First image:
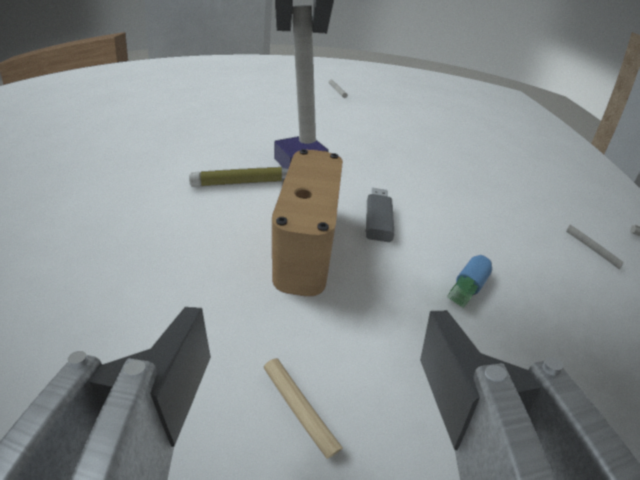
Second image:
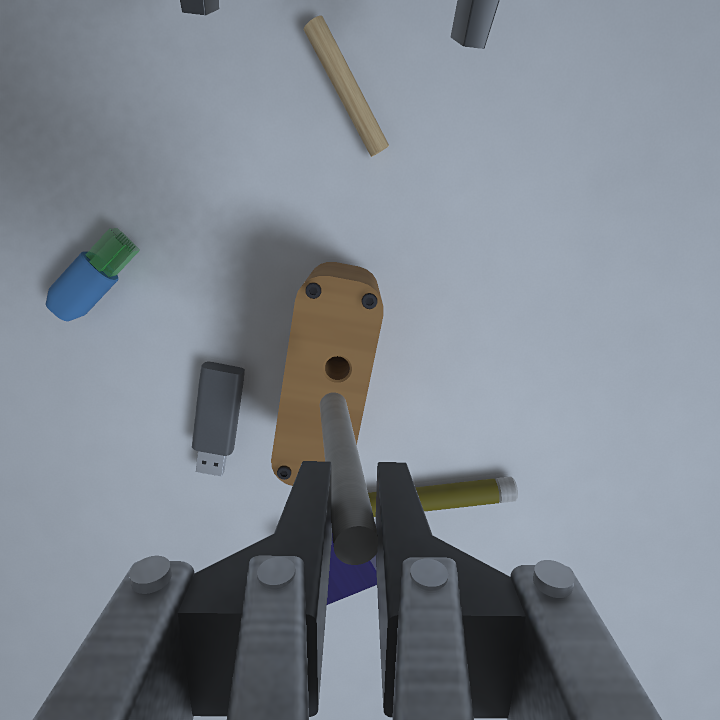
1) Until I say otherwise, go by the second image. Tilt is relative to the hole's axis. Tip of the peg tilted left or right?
Left
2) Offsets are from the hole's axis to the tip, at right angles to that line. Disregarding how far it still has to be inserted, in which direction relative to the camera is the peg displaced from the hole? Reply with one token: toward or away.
away
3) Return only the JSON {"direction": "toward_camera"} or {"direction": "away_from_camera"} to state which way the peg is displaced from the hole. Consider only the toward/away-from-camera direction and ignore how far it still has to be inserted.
{"direction": "away_from_camera"}
